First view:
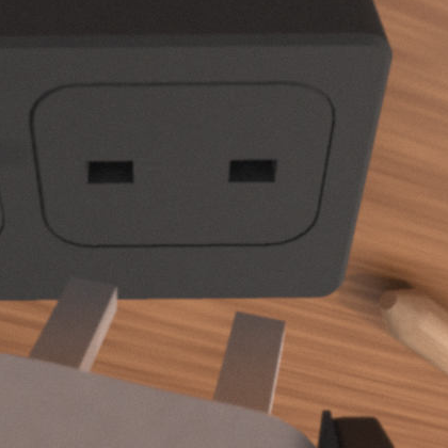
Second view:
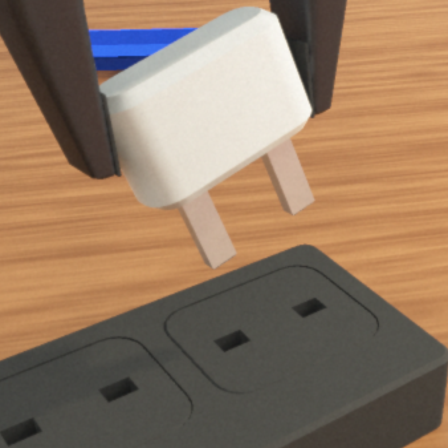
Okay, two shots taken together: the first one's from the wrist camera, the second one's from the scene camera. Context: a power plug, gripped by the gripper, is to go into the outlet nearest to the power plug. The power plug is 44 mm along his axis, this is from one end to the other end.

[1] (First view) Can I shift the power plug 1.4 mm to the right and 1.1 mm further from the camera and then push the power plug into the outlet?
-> Not yet. Tilt the power plug's tail end 15 deg to the right and 13 deg further from the camera, pivoting on its leading end. Then make that move, and guide it straight in.
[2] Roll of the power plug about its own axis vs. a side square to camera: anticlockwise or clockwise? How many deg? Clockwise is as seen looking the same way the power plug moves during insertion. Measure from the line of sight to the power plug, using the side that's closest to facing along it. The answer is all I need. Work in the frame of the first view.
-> anticlockwise, 13 deg
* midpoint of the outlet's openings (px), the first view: (181, 171)
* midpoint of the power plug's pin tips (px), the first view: (175, 307)
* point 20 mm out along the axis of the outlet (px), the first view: (185, 278)
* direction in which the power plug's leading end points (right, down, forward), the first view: [0.26, -0.43, 0.87]
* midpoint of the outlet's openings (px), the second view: (271, 323)
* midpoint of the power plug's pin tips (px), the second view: (261, 233)
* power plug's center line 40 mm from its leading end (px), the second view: (188, 70)
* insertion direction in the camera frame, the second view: [-0.01, 0.81, 0.58]
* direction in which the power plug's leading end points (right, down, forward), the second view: [0.33, 0.78, 0.54]
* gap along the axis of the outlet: 25.3 mm
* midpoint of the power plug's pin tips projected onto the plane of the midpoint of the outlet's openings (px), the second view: (264, 323)
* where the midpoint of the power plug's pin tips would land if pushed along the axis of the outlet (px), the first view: (171, 167)
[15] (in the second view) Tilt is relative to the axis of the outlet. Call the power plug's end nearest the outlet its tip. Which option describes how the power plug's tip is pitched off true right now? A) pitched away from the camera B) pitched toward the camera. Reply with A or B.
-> B
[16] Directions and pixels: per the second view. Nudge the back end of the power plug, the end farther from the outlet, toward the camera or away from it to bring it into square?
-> Toward the camera
